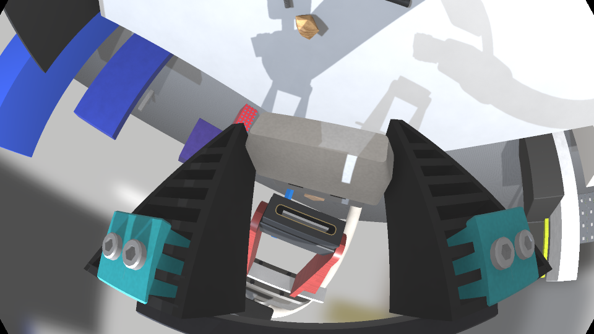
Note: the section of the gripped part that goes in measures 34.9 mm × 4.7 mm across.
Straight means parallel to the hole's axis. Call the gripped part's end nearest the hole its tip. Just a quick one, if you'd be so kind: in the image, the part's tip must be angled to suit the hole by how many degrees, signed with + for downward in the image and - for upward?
-6°
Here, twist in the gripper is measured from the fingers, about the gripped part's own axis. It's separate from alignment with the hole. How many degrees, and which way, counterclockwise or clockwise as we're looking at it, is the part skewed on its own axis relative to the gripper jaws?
18 degrees clockwise
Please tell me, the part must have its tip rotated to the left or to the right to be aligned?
To the left.
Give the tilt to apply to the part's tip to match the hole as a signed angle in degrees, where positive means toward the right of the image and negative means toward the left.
-14°
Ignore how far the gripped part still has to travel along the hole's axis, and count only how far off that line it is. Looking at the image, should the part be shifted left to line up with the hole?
No
